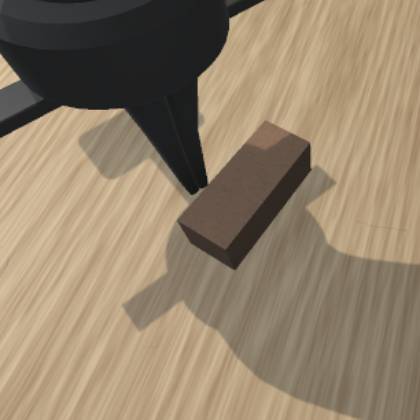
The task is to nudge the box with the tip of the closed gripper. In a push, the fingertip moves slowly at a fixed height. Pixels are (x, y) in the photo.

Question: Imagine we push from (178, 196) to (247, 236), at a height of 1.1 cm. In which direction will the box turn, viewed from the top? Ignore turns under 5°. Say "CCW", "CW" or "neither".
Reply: CCW
